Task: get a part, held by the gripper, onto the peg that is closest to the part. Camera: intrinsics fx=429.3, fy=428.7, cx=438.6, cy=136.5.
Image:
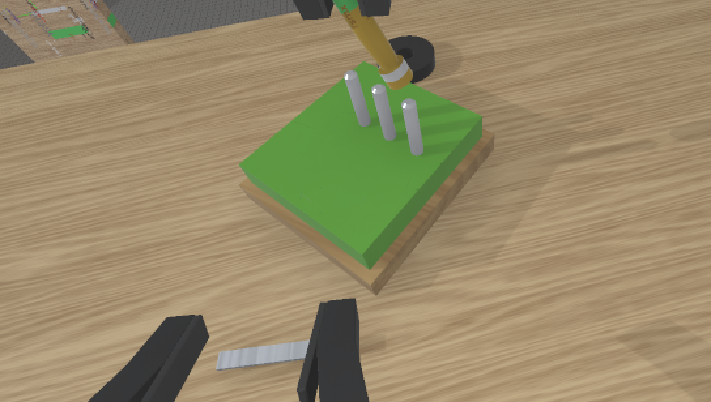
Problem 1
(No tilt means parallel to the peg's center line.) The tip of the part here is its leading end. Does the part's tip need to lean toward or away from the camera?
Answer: It needs to lean away from the camera.
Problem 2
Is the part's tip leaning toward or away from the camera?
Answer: It's leaning toward the camera.
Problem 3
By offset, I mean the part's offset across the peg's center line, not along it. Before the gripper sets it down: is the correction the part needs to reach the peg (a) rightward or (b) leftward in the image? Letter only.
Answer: a
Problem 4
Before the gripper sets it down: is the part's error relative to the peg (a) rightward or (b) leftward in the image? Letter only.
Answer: b
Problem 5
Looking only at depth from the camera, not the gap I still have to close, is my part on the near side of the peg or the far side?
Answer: It's on the far side.
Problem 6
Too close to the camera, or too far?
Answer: Too far.
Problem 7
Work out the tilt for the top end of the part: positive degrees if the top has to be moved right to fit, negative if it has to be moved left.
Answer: +20°
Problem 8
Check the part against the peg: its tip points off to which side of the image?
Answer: Right
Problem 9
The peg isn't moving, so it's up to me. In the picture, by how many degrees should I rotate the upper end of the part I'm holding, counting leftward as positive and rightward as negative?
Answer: -20°
